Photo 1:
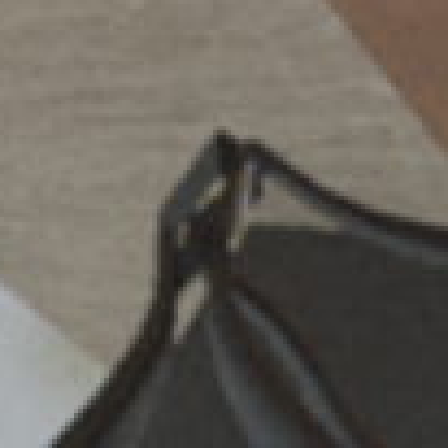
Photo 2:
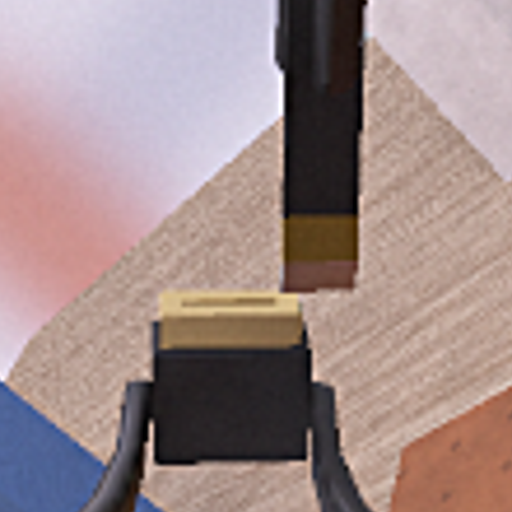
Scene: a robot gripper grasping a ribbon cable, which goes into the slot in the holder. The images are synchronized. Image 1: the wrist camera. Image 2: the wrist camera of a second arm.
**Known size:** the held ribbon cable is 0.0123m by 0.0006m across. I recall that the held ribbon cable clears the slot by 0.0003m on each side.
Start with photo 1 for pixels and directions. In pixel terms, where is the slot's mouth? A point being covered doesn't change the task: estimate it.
(207, 238)
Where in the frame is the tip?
(247, 195)
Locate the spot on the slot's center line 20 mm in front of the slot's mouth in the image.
(204, 297)
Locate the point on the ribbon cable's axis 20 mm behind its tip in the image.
(215, 226)
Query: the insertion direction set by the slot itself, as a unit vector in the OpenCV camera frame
[0.04, -0.54, 0.84]
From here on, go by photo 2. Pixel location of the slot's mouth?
(230, 301)
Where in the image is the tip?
(318, 291)
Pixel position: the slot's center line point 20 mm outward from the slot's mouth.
(231, 160)
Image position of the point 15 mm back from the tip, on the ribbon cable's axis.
(322, 178)
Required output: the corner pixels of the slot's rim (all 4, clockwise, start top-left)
(182, 300), (276, 298), (277, 302), (183, 304)
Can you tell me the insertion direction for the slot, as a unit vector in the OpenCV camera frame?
[-0.01, 0.82, 0.57]
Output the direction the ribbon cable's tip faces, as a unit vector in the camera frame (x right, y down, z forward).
[-0.01, 0.97, 0.26]
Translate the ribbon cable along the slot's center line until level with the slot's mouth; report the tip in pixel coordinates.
(318, 302)
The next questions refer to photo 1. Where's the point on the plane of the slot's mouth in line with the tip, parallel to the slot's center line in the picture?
(247, 191)
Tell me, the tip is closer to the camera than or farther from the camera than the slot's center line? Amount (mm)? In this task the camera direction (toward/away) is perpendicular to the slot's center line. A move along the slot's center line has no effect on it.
10 mm closer
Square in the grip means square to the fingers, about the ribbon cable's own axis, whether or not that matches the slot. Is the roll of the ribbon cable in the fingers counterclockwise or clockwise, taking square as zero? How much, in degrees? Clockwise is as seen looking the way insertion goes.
8.4° clockwise
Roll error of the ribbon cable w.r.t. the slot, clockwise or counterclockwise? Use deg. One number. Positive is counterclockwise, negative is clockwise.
+27.2
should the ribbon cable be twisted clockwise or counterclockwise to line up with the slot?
clockwise
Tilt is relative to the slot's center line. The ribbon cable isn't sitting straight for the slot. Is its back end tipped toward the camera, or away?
Toward
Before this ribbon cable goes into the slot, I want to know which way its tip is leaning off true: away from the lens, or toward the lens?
Away from the lens
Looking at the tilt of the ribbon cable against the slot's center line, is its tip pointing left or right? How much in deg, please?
15.8° right
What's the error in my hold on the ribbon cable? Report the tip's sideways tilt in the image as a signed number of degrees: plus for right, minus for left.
15.8°
